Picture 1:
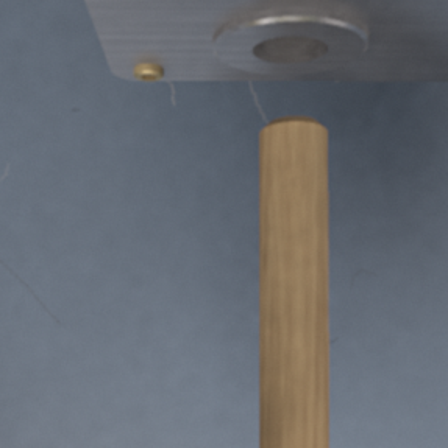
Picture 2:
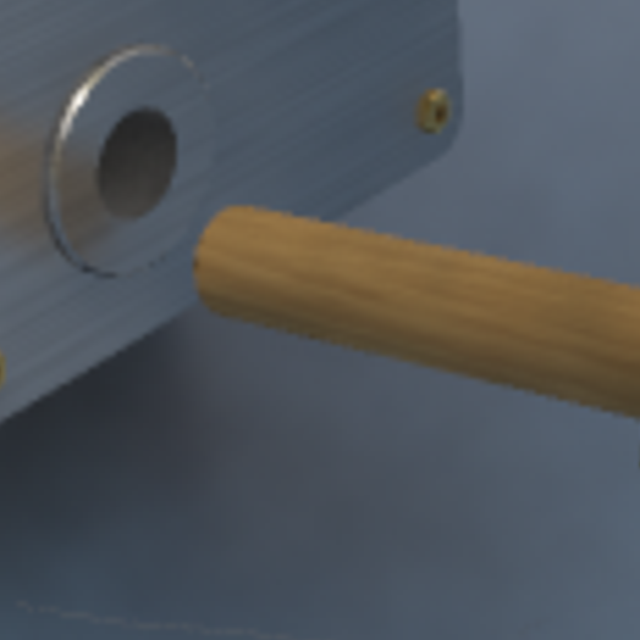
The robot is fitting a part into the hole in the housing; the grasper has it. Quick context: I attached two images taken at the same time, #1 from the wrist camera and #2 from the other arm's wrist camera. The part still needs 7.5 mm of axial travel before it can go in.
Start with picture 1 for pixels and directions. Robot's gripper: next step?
Swing the part's back end 5° farther from the camera, pivoting on its tip. Move the part 0.5 mm left and 7.5 mm closer to the camera. Then push it straight in.
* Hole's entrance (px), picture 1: (289, 50)
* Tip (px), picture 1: (293, 124)
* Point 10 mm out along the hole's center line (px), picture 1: (289, 128)
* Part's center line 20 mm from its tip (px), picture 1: (293, 267)
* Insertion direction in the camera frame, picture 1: [0.00, -1.00, -0.03]
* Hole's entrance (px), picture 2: (138, 163)
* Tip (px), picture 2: (222, 258)
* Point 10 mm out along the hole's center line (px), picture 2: (226, 191)
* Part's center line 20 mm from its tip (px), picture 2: (406, 300)
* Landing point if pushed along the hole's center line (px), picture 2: (157, 236)
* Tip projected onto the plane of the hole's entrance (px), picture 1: (293, 69)
